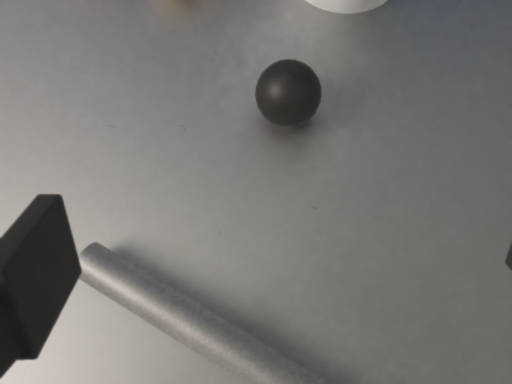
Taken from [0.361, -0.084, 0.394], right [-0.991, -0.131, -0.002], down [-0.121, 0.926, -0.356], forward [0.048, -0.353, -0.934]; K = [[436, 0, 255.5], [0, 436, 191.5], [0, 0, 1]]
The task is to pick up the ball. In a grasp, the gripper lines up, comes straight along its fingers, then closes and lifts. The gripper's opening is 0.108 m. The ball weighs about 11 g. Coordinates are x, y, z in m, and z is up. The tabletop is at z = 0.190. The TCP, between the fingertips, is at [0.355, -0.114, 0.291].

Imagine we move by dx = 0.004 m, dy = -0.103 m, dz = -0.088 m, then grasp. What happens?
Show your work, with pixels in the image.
Open fingertips: [187, 86] and [396, 82]
Their height above the table: 0.013 m
Way in: clear.
The fingers overlap it by 0.025 m from their tips.
Width at the pads: 0.032 m
Once gripped, the pads press on it head-on.
Weight: about 11 g
Center of mass: [288, 93]
The pads can hold that.
Answer: It's held firmly, and lifts cleanly.
